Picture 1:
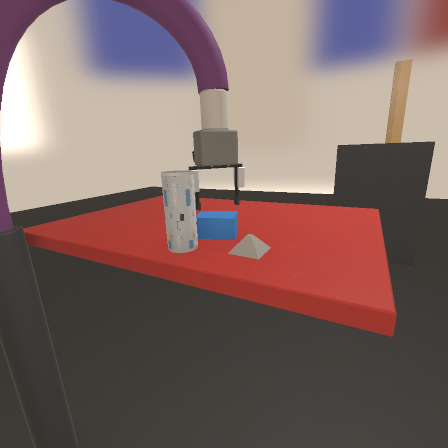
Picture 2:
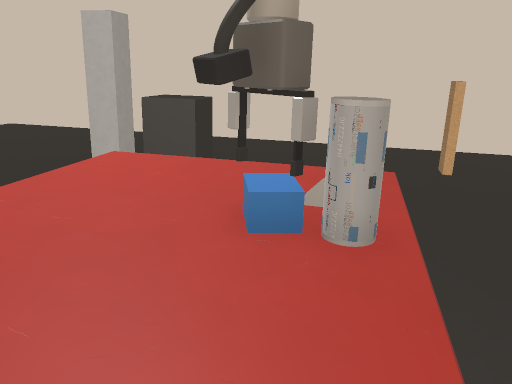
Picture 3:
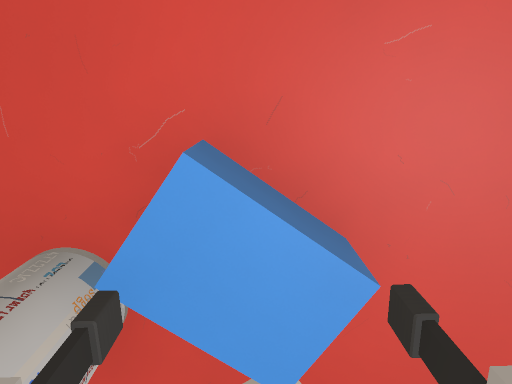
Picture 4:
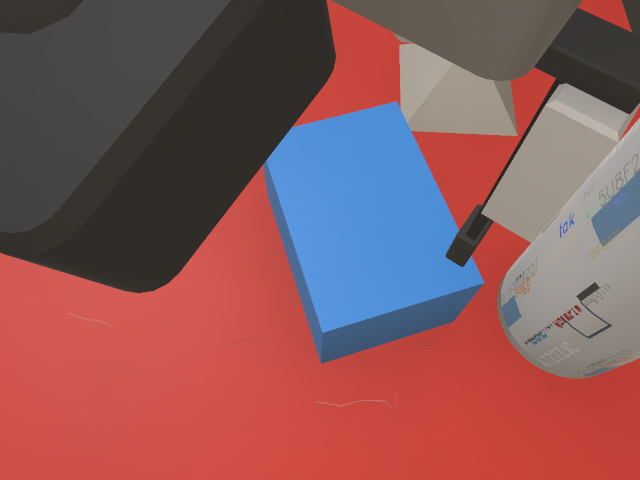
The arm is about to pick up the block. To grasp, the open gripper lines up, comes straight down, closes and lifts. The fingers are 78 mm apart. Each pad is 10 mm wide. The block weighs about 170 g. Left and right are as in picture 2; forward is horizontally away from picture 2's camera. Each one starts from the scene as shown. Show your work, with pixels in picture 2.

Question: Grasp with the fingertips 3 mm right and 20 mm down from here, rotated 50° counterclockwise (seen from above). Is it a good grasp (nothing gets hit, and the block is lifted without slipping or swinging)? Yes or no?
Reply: Open fingertips: (233, 185) and (306, 186)
Their height above the table: 38 mm
Way in: clear.
The fingers overlap it by 5 mm from their tips.
Width at the pads: 55 mm
Once gripped, the pads press on it head-on.
Weight: about 170 g
Center of mass: (270, 201), 2 mm horizontally from the middle of where it's gripped
The pads can hold that.
Answer: Yes

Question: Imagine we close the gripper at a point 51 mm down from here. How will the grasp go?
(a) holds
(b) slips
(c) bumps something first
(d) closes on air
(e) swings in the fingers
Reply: Open fingertips: (242, 204) and (291, 223)
Their height above the table: 7 mm
Way in: a finger hits the block at (246, 173).
Answer: c

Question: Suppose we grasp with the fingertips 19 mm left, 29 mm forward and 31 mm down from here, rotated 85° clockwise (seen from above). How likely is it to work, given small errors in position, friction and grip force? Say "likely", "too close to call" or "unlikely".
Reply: Open fingertips: (223, 194) and (271, 182)
Their height above the table: 27 mm
Way in: clear.
The fingers overlap it by 16 mm from their tips.
They meet a corner or a slope.
That's too steep for friction to hold.
Answer: unlikely
